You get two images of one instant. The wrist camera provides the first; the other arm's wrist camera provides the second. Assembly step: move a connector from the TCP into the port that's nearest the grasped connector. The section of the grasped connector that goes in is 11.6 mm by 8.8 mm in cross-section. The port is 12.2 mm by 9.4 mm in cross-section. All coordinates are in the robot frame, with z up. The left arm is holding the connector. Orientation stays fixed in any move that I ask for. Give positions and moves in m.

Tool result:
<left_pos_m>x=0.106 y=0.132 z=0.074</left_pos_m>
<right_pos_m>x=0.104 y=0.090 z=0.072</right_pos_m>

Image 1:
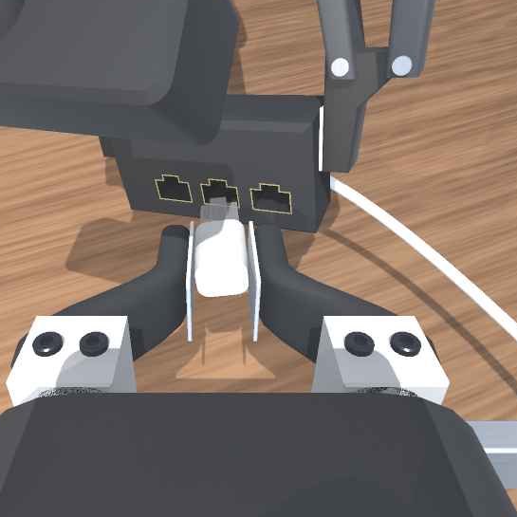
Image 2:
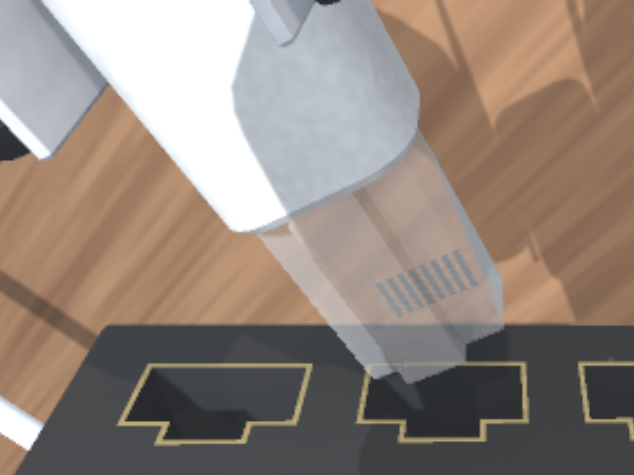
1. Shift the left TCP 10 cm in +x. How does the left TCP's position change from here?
x=0.100 y=0.000 z=0.000
